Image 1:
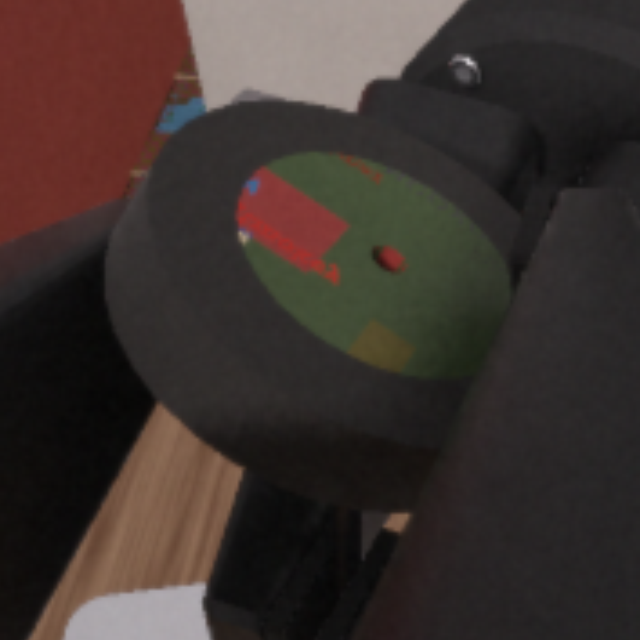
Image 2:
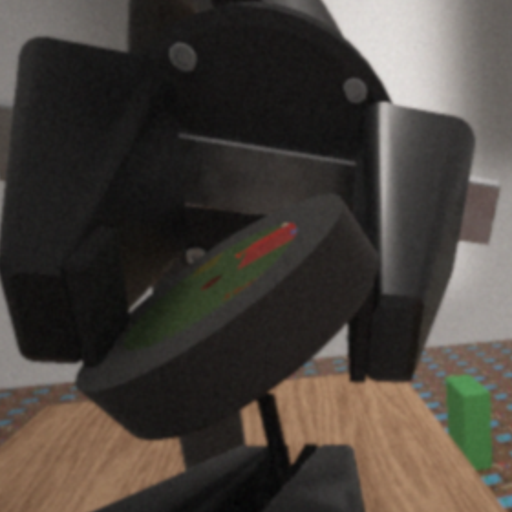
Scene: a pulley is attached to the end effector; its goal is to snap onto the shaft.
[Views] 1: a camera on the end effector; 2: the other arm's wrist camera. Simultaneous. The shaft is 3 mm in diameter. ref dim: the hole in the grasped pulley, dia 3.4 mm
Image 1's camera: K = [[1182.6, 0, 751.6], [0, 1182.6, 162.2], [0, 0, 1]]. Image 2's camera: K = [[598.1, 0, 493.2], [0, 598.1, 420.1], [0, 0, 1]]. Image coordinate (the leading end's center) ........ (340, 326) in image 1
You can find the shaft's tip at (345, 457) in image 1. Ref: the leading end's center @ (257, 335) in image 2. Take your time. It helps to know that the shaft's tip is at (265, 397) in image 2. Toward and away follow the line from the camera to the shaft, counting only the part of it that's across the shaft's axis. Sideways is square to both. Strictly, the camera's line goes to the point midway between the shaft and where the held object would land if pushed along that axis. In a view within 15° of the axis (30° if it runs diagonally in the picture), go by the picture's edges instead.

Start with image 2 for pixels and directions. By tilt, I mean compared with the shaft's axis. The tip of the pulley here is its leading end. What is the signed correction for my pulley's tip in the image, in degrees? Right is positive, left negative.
-27.3°

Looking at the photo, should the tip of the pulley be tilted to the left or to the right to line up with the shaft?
To the left.

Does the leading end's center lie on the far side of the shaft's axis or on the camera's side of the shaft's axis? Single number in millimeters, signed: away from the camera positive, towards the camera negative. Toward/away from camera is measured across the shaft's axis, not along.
-4.4

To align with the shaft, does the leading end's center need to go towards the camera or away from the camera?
Away

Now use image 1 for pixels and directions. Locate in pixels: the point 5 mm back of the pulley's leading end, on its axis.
(365, 291)

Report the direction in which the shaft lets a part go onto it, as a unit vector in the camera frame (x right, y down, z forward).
[-0.16, 0.85, 0.50]

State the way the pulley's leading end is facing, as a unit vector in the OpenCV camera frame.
[-0.60, 0.71, 0.37]

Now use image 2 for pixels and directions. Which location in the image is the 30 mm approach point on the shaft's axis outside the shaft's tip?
(221, 203)

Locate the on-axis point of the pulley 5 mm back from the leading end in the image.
(233, 308)

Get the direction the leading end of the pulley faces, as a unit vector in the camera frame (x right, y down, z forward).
[0.44, 0.68, 0.58]

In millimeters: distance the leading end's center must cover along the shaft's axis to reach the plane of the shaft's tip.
12.4 mm

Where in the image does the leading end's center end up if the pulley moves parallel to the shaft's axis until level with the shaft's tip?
(273, 409)

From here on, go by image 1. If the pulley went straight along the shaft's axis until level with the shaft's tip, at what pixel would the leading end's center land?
(341, 424)
